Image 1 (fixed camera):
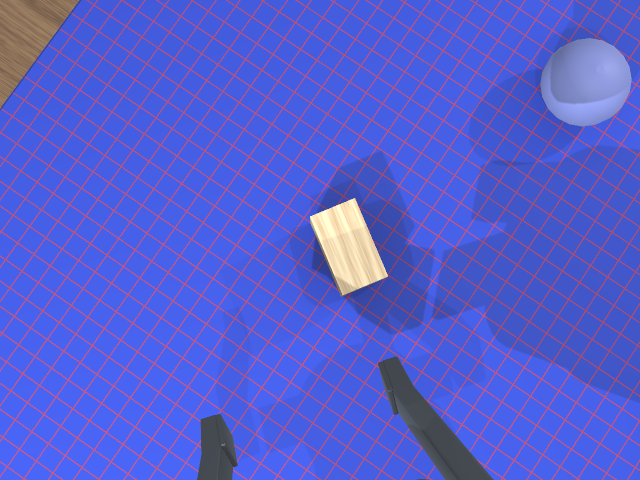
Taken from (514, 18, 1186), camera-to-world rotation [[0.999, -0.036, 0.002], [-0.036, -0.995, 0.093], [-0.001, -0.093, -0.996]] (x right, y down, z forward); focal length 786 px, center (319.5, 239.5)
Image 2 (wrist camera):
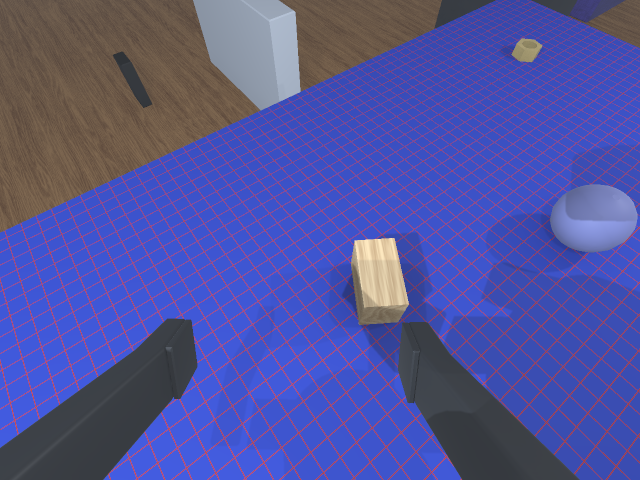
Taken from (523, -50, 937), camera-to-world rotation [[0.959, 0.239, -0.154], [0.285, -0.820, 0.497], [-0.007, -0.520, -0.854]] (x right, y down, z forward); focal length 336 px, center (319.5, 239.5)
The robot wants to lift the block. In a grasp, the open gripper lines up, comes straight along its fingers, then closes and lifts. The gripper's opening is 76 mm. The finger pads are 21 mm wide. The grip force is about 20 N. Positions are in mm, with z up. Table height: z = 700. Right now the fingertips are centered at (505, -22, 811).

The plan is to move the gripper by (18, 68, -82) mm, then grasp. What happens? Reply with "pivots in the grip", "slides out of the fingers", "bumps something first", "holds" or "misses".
holds
